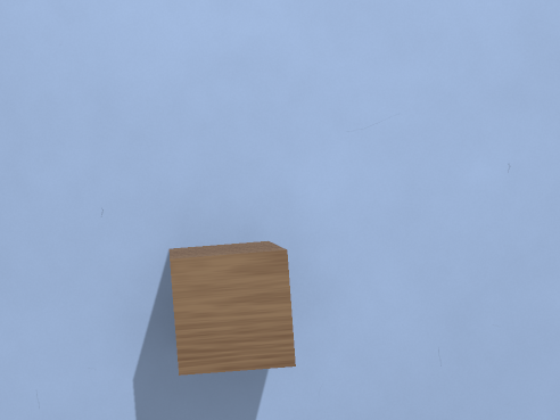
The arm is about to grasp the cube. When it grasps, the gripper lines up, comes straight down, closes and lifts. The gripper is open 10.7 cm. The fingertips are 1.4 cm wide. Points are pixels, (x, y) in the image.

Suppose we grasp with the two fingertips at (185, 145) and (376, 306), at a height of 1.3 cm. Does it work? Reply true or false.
false
